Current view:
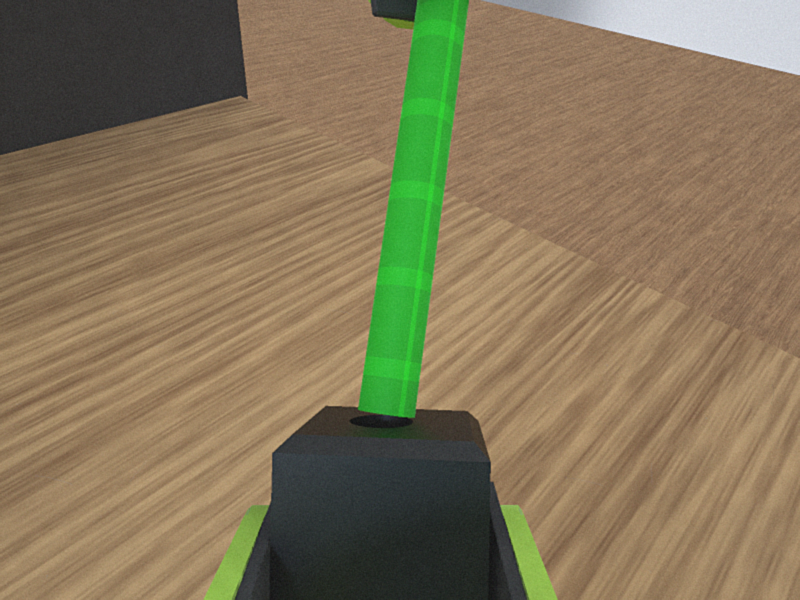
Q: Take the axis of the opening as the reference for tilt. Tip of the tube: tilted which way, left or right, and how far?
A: 7° to the left
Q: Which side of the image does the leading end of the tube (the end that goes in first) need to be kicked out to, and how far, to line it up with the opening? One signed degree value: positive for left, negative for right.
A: -7°
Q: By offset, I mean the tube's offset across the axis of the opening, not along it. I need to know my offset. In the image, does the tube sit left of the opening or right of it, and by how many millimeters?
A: Right of it, 1 mm
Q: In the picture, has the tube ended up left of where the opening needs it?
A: No
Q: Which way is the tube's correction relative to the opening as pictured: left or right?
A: Left
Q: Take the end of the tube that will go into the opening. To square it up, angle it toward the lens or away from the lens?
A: Away from the lens
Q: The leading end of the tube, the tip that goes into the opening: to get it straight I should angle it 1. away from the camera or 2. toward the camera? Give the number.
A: 1
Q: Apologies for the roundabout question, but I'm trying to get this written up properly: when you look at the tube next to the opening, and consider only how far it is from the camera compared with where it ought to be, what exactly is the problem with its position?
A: It's too far from the camera
